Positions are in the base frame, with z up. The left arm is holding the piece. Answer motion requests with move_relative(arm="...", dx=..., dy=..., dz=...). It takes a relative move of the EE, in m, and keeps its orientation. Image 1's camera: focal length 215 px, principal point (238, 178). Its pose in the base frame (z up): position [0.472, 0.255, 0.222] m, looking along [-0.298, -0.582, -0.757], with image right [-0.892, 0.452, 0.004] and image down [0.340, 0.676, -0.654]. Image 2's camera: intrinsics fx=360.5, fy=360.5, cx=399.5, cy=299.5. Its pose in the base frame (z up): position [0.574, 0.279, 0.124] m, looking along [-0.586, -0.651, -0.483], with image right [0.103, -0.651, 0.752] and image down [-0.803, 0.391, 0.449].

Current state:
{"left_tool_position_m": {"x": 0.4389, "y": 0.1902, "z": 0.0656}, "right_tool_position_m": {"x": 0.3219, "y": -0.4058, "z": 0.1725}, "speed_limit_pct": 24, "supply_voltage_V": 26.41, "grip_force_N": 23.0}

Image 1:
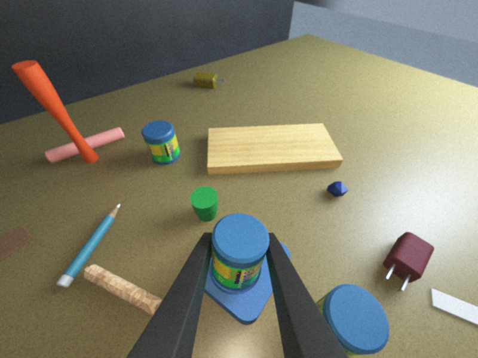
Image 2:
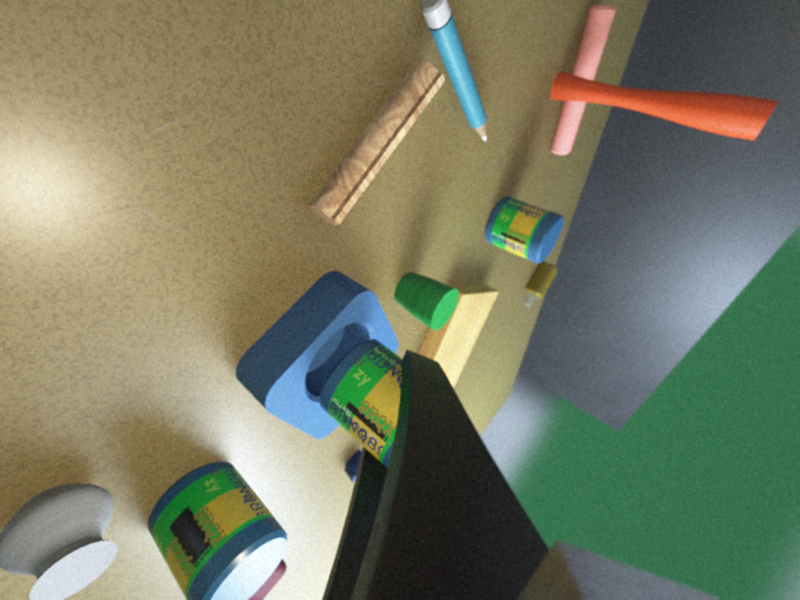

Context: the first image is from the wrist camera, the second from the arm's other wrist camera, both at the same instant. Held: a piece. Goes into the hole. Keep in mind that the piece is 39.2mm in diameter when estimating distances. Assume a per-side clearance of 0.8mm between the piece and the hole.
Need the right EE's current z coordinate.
0.1725 m
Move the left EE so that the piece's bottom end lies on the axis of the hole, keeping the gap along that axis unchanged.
move_relative(arm="left", dx=-0.0014, dy=-0.0028, dz=0.0000)
